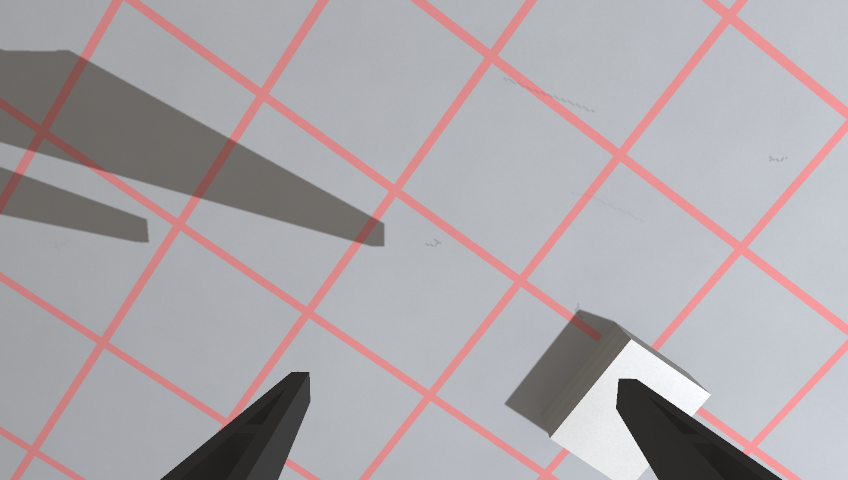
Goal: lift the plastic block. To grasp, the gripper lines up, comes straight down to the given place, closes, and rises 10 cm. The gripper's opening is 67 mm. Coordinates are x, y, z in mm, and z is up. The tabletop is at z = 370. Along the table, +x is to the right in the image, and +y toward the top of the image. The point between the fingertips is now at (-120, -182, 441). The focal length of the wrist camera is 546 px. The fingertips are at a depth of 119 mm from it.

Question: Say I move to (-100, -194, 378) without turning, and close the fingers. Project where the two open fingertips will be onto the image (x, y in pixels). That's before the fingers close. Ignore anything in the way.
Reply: (411, 336) and (612, 340)

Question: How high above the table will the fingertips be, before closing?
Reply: 8 mm

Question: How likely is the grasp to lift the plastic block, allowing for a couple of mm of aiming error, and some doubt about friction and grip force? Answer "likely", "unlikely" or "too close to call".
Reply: unlikely

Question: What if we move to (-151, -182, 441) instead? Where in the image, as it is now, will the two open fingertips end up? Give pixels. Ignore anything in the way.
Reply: (167, 385) and (472, 392)

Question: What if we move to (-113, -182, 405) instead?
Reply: (363, 328) and (599, 332)

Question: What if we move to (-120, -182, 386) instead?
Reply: (348, 308) and (559, 312)

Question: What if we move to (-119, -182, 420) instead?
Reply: (329, 348) and (590, 354)

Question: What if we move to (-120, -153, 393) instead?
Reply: (342, 220) and (569, 224)
